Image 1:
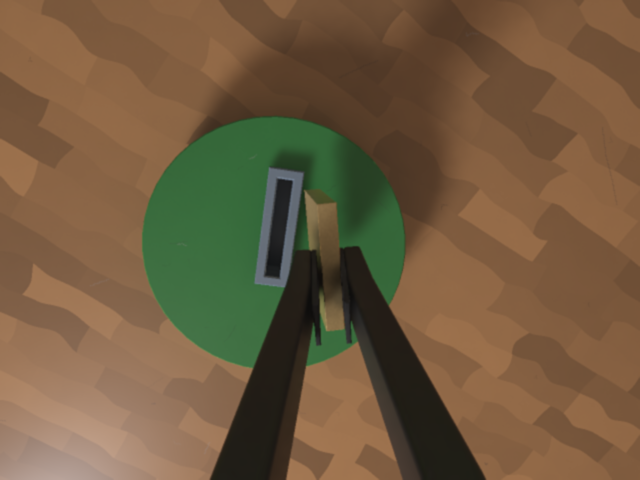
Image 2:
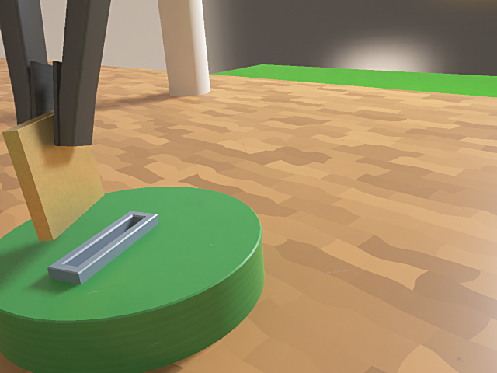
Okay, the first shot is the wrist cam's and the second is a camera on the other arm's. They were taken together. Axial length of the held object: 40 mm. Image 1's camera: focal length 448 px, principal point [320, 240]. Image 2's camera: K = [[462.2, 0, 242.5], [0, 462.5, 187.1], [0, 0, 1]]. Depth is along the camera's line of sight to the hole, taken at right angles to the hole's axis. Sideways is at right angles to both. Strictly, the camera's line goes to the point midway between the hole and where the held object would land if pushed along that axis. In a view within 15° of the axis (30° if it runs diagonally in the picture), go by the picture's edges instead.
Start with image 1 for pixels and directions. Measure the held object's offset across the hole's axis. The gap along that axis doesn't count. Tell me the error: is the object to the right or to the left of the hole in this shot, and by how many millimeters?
To the right, 14.8 millimeters
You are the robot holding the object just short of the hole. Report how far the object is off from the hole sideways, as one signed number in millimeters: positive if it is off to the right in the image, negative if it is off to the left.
+14.8 mm
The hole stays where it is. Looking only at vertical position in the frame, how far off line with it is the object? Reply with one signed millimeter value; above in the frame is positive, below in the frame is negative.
-3.2 mm
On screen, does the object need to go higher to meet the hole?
Yes
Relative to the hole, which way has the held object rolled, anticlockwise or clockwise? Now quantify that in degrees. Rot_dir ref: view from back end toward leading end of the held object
13° anticlockwise
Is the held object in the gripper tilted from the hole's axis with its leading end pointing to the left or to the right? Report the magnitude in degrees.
4° left
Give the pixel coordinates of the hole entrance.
[278, 229]
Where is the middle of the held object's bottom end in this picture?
[316, 240]
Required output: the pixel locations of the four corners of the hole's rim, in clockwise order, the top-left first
[277, 178], [293, 180], [279, 277], [264, 276]
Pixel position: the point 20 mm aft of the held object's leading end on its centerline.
[322, 253]
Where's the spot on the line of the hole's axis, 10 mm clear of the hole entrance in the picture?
[277, 234]
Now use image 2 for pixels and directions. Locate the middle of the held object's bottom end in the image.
[75, 216]
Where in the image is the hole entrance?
[107, 237]
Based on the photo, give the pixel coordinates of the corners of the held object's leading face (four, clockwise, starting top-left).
[39, 241], [92, 196], [104, 195], [53, 240]
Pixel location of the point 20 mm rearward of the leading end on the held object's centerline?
[60, 168]
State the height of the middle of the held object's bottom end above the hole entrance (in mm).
7.0
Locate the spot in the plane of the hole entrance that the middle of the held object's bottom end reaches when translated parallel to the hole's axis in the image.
[78, 232]
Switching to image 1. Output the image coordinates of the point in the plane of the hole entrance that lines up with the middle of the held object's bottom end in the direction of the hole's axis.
[315, 236]
